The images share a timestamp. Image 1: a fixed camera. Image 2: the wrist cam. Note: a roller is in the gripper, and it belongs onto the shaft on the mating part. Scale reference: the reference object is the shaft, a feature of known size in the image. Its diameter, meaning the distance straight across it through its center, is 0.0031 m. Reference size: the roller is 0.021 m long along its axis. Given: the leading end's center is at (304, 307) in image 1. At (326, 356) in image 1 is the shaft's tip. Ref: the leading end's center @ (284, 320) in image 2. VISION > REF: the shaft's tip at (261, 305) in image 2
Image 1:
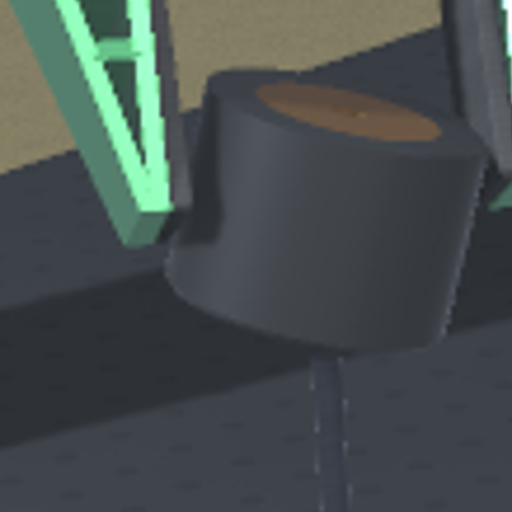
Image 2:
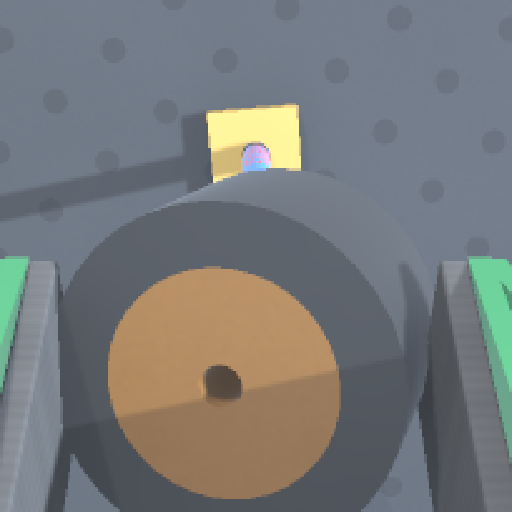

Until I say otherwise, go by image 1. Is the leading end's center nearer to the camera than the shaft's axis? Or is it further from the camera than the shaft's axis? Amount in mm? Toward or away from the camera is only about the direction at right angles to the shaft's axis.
0 mm
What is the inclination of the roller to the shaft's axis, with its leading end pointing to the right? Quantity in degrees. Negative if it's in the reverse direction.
-16
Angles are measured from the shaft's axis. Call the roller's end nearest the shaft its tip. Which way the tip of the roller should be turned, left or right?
It should be turned to the right.
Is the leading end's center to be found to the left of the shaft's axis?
yes
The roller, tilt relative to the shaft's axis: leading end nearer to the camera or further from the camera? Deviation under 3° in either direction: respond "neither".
neither
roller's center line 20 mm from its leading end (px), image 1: (346, 122)
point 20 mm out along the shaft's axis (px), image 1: (316, 170)
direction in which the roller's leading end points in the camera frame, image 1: [-0.22, 0.92, 0.33]
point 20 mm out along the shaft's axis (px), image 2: (264, 370)
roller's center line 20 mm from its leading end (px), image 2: (225, 382)
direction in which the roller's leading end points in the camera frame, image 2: [0.27, -0.25, 0.93]
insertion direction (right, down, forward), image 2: [0.00, -0.29, 0.96]
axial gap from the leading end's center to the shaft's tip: 6 mm
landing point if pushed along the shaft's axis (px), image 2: (282, 304)
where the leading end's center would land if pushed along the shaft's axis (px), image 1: (307, 359)
